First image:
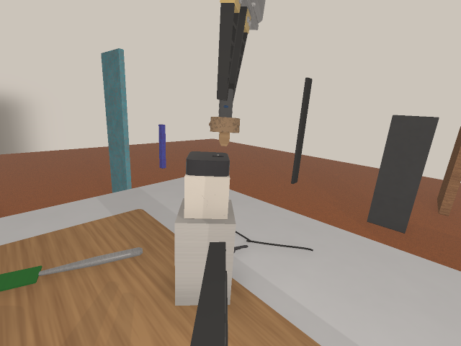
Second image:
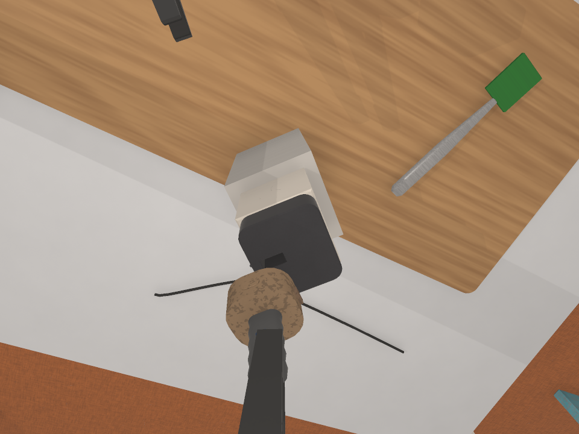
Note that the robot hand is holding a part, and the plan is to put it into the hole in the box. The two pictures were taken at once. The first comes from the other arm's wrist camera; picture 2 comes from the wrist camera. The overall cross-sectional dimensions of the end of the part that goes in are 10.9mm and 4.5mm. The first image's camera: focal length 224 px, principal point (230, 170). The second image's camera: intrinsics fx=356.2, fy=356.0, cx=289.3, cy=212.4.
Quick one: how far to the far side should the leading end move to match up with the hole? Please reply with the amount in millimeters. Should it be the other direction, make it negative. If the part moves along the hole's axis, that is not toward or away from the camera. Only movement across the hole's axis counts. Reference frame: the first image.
-0.4
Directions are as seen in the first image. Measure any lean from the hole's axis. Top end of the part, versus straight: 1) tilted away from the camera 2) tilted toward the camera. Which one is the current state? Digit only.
1
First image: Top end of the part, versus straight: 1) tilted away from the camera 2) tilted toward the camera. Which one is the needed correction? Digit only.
2
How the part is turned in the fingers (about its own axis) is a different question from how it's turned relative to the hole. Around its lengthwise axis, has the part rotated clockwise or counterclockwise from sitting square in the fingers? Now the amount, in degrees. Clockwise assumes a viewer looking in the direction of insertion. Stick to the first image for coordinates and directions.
Counterclockwise, 21°
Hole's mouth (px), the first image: (218, 156)
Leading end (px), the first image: (223, 146)
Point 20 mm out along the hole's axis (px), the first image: (218, 137)
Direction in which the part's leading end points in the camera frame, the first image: [-0.05, 0.99, 0.16]
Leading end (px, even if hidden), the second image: (263, 277)
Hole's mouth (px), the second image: (273, 261)
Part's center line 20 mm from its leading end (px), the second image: (264, 305)
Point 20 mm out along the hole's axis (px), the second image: (274, 283)
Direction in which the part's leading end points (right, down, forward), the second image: [-0.10, -0.45, 0.89]
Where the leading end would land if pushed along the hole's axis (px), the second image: (263, 266)
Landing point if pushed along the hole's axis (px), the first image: (223, 156)
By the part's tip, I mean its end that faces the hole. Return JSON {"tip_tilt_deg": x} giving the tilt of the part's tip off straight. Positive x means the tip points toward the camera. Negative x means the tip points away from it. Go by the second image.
{"tip_tilt_deg": 5}
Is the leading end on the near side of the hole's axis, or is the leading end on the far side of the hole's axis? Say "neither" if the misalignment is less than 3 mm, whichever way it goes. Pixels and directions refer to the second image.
neither
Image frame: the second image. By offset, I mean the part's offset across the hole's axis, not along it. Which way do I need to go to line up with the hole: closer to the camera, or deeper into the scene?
Closer to the camera.
